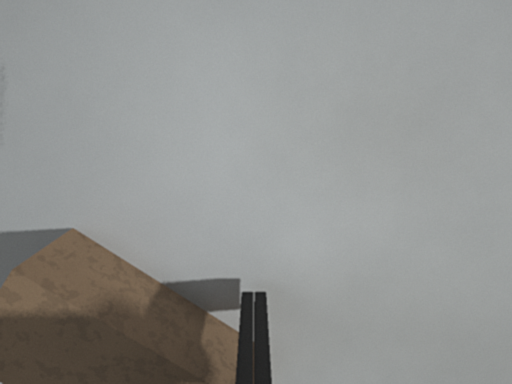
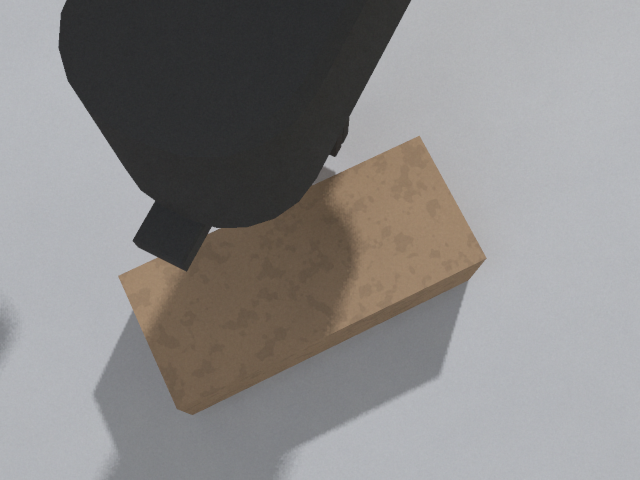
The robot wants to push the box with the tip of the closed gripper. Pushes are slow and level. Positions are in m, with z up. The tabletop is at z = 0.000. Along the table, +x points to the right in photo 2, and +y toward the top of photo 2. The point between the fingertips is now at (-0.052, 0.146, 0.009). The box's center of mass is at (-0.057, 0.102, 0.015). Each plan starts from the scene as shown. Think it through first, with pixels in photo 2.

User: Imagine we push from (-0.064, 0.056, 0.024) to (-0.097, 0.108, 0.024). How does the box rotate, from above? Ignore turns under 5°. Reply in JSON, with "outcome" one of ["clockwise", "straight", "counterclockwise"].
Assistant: Center of mass: (303, 278)
Path: (275, 444) to (159, 247)
Looking along the push, its line passes 0.030 m left of the center of mass.
Pushing on the left turns it clockwise.
Answer: {"outcome": "clockwise"}

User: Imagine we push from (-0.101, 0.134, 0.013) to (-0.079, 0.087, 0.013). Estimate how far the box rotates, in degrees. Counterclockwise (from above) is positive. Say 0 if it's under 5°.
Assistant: Center of mass: (303, 278)
Path: (156, 172) to (226, 330)
Looking along the push, its line passes 0.026 m right of the center of mass.
Pushing on the right turns it counterclockwise.
Answer: 31

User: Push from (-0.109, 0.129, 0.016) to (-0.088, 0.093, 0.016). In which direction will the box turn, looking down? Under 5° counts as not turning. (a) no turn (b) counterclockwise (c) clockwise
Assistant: Center of mass: (303, 278)
Path: (124, 184) to (192, 306)
Looking along the push, its line passes 0.031 m right of the center of mass.
Pushing on the right turns it counterclockwise.
Answer: b

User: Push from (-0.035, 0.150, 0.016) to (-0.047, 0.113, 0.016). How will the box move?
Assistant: Center of mass: (303, 278)
Path: (381, 115) to (338, 238)
Looking along the push, its line passes 0.006 m left of the center of mass.
Pushing on the left turns it clockwise.
Answer: It slides, and turns clockwise by about 25° (seen from above).

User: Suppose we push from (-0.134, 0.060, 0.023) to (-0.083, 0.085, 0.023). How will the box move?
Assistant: Center of mass: (303, 278)
Path: (8, 429) to (207, 334)
Looking along the push, its line passes 0.004 m right of the center of mass.
That leaves almost no lever to turn it.
Answer: It slides along with almost no turn.

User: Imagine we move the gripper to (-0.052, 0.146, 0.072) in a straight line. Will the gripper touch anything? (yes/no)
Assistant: Path of the gripper's tip: (321, 136) to (322, 39)
Height above the table: 0.009 m to 0.072 m
Nothing is in the way.
Answer: no

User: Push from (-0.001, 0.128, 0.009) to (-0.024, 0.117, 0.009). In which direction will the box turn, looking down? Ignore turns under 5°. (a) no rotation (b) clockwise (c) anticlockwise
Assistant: Center of mass: (303, 278)
Path: (496, 193) to (419, 229)
The line of the push goes through the center of mass.
That leaves almost no lever to turn it.
Answer: a

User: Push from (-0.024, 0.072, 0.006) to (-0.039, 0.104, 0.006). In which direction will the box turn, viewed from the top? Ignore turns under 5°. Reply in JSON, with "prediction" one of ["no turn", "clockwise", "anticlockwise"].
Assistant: Center of mass: (303, 278)
Path: (422, 386) to (366, 277)
Looking along the push, its line passes 0.017 m right of the center of mass.
Pushing on the right turns it counterclockwise.
Answer: {"prediction": "anticlockwise"}
